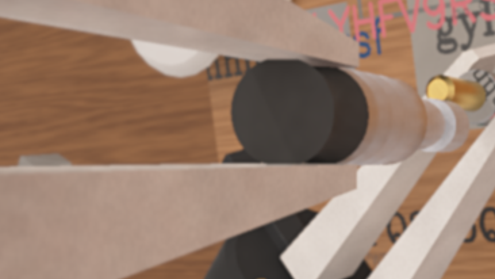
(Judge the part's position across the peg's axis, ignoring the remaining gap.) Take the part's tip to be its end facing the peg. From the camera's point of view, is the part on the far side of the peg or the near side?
The near side
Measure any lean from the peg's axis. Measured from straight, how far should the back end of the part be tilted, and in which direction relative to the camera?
11°, away from the camera
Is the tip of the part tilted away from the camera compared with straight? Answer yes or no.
yes
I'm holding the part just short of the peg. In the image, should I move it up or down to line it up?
up
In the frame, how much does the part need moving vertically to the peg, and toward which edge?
8.1 mm, toward the top edge
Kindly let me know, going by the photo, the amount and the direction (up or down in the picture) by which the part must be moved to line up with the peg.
Up, 8.1 mm
